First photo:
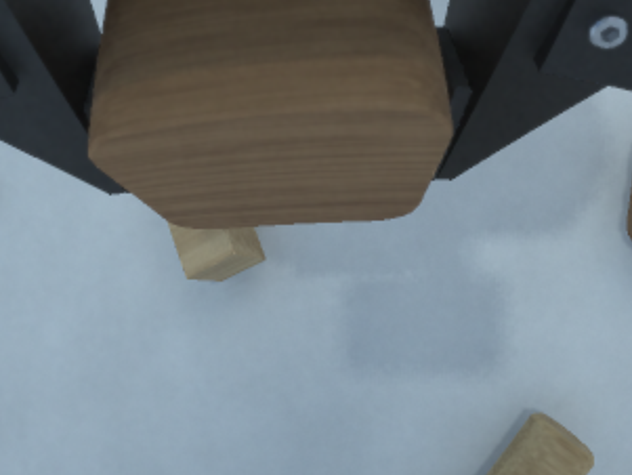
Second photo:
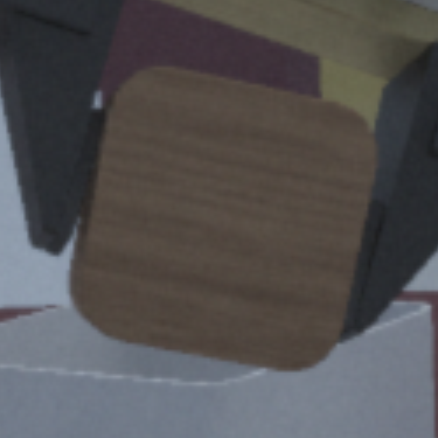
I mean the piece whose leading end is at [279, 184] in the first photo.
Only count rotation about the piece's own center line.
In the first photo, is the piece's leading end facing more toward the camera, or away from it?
toward
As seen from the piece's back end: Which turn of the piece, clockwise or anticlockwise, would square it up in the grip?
anticlockwise
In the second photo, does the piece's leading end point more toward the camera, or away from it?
toward
